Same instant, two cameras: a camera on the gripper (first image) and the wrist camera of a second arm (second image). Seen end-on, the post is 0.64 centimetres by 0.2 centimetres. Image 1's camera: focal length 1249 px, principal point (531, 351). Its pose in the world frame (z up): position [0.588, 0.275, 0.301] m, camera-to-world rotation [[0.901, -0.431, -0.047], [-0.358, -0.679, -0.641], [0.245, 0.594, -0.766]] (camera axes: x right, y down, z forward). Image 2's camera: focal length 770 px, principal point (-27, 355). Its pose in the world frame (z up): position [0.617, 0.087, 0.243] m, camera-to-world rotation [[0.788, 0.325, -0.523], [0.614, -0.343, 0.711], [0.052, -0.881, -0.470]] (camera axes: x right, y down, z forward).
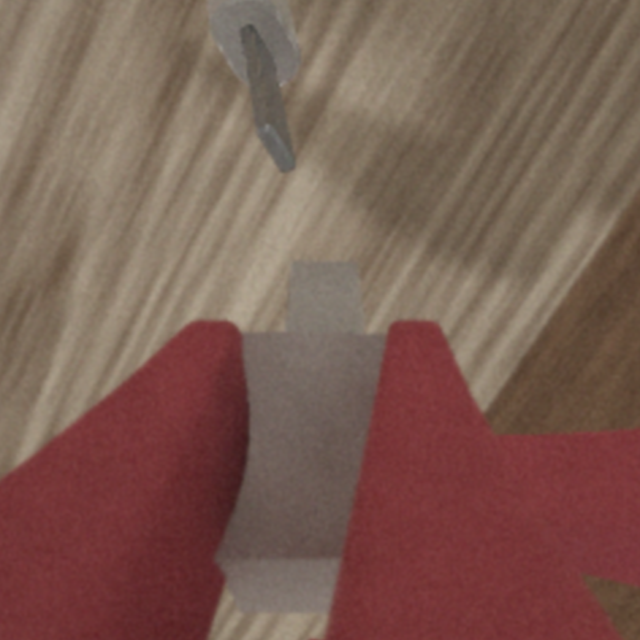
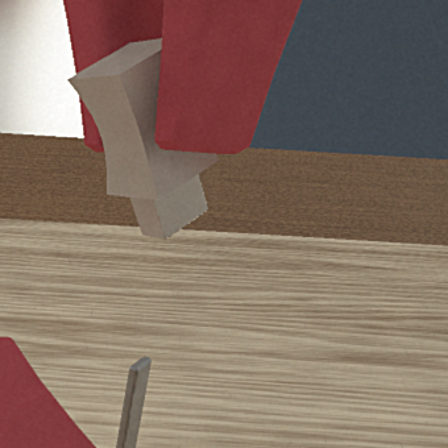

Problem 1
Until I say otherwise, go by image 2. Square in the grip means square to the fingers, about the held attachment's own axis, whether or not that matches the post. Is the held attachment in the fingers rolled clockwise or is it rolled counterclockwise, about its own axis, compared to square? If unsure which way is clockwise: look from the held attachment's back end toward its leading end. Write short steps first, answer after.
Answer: Across its leading end, its midline runs from (153, 238) to (197, 208)
Square in the fingers, that would run from (154, 238) to (195, 208)
So it's rolled about 3° clockwise
=> clockwise
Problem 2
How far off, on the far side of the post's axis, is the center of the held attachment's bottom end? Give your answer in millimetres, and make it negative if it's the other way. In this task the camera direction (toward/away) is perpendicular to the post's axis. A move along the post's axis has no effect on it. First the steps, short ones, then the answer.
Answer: Image 2: leading end at (175, 223), post at (140, 361)
Image 1: leading end at (328, 289), post at (277, 151)
Let g be the gap along the axis, d the offset away from image 2's camera, and s the offset to the right in image 2
s ≈ 1.7 mm
In image 2 it looks 24.5 mm out along the axis: 0.89 g + 0.45 d = 24.5
In image 1 it looks 13.4 mm out along the axis: 0.47 g - 0.66 d - 0.58 s = 13.4
Solving: g = 28.3 mm, d = -1.6 mm
=> -1.6
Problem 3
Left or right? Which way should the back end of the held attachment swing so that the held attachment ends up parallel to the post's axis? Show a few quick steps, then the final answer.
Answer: Leading end at (175, 223)
20 mm back along its center line: (141, 113)
If it were straight, that would be at (197, 103)
The difference has a component of 52.8 px left
At about 6.36 px/mm, that's 52.8 / 6.36 = 8.3 mm
Its back end leans asin(8.3 / 20) = 25° that way, so its leading end points right
=> right
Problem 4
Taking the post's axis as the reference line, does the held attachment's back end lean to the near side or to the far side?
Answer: near side
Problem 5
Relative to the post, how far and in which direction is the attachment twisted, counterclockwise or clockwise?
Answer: It's twisted 22° clockwise.
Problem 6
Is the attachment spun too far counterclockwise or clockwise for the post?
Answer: Clockwise
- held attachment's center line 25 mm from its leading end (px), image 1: (312, 539)
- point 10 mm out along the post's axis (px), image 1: (285, 195)
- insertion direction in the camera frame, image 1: [-0.24, -0.59, 0.77]
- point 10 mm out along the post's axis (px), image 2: (149, 314)
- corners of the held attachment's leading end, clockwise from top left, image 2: (141, 236), (184, 207), (209, 210), (165, 240)
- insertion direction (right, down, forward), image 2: [-0.05, 0.88, 0.47]
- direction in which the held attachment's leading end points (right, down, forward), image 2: [0.39, 0.80, 0.45]
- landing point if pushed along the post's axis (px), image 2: (149, 367)
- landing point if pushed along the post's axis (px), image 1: (298, 148)
